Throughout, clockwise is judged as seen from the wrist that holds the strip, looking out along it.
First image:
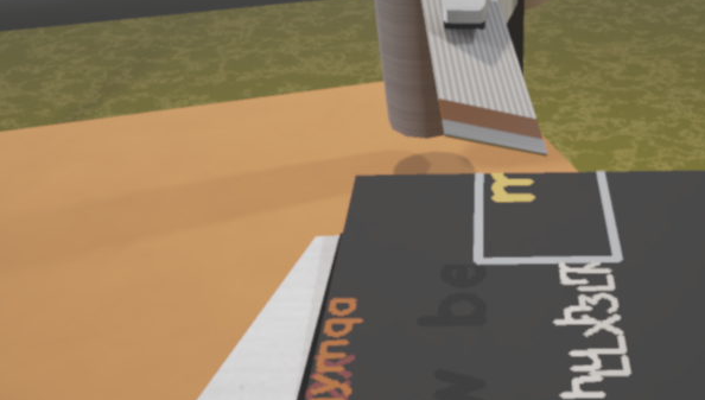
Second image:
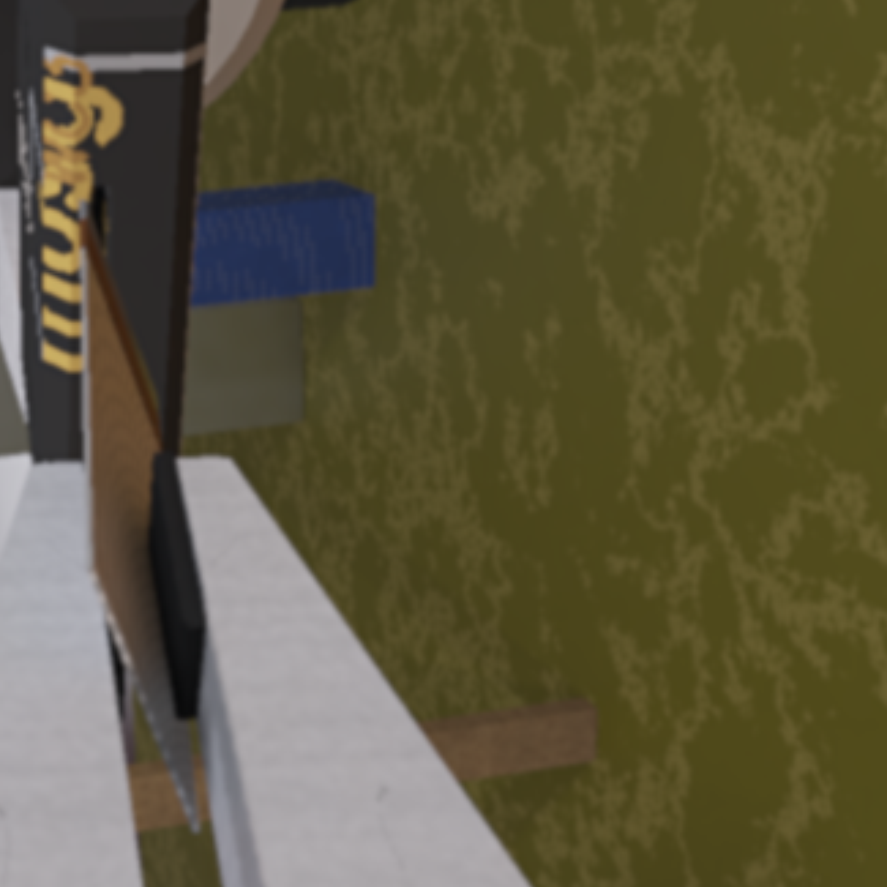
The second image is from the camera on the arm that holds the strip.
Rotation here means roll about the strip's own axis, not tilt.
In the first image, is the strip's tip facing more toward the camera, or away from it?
Toward
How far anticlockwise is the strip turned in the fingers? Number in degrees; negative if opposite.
19
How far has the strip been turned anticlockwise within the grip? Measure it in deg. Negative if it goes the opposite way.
19
